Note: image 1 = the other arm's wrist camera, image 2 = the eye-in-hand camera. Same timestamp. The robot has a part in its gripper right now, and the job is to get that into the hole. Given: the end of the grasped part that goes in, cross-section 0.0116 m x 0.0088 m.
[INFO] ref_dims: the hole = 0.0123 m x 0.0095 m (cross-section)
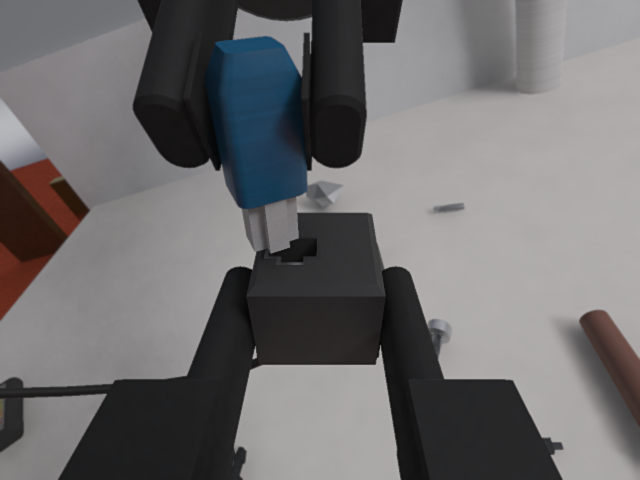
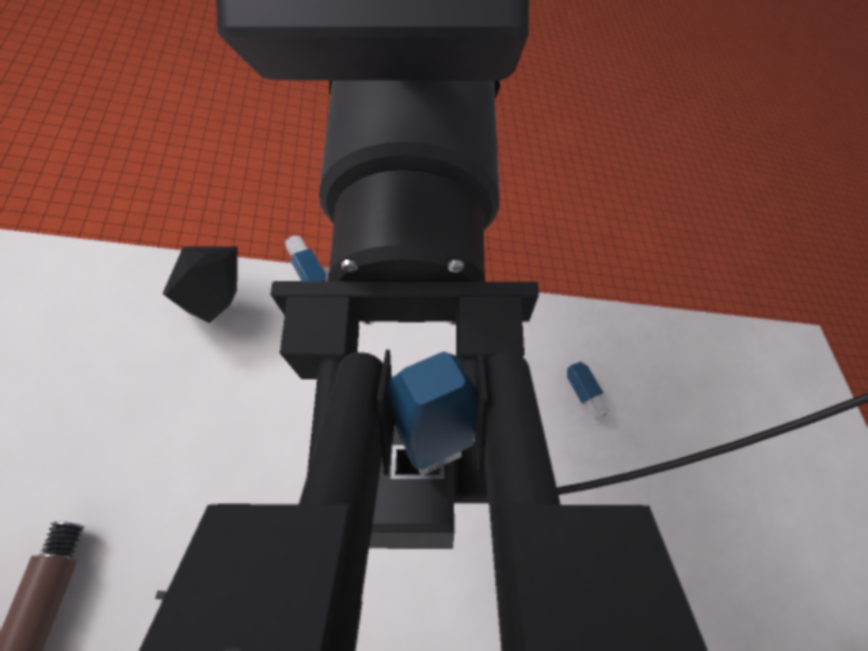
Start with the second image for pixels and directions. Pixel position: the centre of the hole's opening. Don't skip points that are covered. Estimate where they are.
[417, 461]
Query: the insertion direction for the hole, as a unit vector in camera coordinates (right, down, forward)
[0.00, 0.52, 0.85]
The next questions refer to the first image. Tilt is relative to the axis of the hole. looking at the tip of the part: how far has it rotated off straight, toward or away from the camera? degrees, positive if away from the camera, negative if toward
+2.1°
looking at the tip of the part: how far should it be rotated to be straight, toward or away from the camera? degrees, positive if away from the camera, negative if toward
-2.1°
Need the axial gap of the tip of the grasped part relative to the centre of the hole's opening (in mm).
4
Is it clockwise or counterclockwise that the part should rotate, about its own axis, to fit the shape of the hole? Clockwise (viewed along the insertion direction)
Clockwise
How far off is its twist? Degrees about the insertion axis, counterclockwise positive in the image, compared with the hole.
+26.7
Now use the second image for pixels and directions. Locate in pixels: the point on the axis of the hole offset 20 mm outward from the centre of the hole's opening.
[414, 437]
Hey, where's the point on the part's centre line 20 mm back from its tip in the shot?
[434, 426]
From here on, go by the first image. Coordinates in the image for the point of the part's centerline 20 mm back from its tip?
[264, 169]
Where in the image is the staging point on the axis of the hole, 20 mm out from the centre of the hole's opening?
[288, 180]
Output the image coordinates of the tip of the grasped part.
[272, 238]
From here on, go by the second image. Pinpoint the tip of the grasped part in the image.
[436, 455]
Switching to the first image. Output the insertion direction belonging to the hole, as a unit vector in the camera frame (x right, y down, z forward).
[0.00, 0.78, 0.62]
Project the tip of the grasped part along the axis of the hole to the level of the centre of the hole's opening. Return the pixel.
[273, 249]
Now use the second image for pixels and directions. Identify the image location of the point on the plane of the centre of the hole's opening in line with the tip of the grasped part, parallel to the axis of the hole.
[436, 459]
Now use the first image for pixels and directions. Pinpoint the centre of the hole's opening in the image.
[293, 247]
